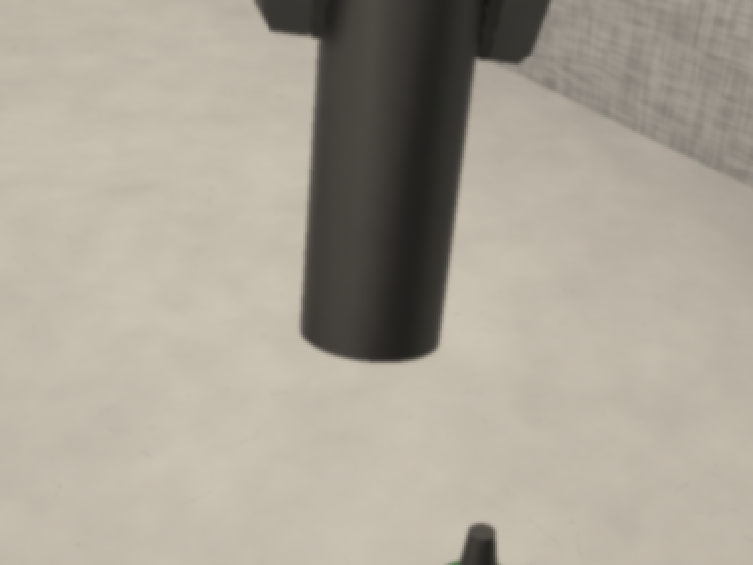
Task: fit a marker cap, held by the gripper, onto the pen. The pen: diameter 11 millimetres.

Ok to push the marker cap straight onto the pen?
Not yet. Tilt the marker cap's back end 3 degrees to the left and 3 degrees nearer to the camera, pivoting on its leading end. Shift the marker cap 14 mm to the right and 4 mm nearer to the camera. Then guide it straight on.
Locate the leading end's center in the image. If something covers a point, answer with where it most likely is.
(370, 337)
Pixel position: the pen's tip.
(482, 531)
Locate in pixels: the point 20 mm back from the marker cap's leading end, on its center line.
(388, 147)
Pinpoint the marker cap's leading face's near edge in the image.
(363, 362)
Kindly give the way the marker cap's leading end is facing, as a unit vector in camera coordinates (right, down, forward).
[-0.15, 0.92, 0.37]
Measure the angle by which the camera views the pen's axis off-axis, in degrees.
55 degrees
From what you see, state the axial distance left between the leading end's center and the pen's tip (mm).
21 mm
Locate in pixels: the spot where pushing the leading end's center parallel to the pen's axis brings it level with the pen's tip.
(364, 506)
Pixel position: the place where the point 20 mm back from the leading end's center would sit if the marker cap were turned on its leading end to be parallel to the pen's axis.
(377, 148)
